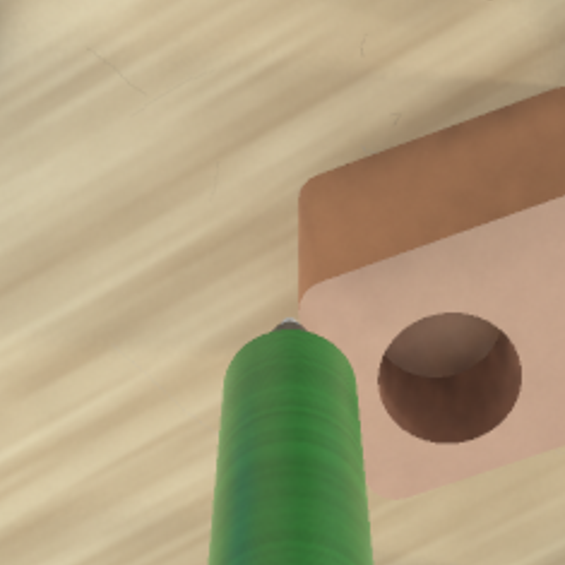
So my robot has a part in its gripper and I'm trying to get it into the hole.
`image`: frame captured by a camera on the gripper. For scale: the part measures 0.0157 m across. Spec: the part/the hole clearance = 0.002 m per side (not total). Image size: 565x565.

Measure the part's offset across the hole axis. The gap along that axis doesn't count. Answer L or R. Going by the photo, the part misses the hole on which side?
L
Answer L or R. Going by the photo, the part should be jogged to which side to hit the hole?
R
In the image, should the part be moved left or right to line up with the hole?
Right
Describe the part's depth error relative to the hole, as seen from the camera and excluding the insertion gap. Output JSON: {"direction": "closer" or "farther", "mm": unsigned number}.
{"direction": "closer", "mm": 14}
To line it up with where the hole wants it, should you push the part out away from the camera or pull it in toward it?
Push out
